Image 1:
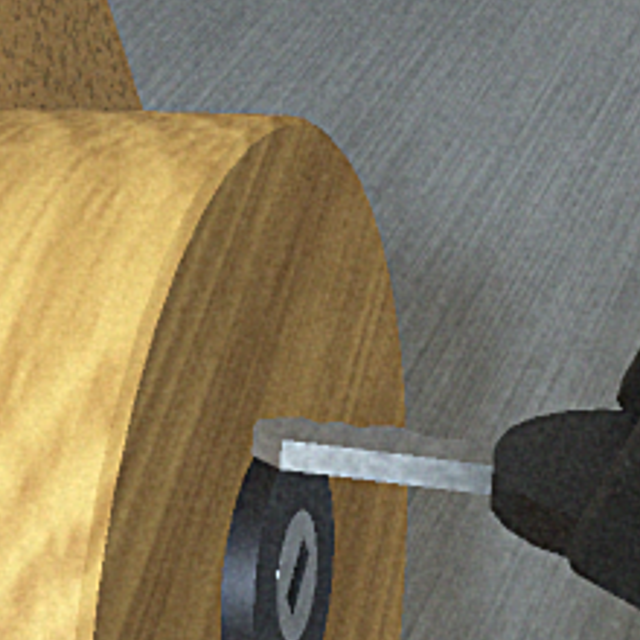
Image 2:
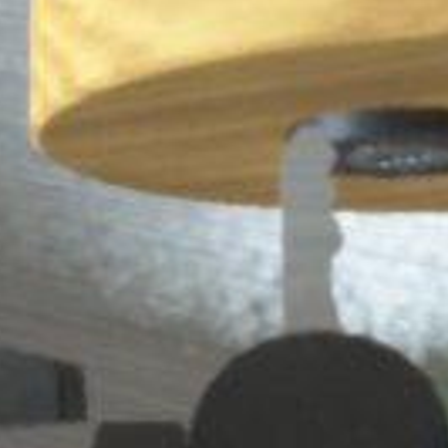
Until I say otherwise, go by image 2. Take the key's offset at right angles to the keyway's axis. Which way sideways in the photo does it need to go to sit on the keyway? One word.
right
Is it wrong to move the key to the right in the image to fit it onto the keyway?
No
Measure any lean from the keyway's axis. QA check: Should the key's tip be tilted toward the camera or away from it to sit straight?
The tip should be tilted 5° away from the camera.
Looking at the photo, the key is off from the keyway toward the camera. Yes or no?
Yes
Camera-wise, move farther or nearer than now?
Farther
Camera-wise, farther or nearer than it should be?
Nearer
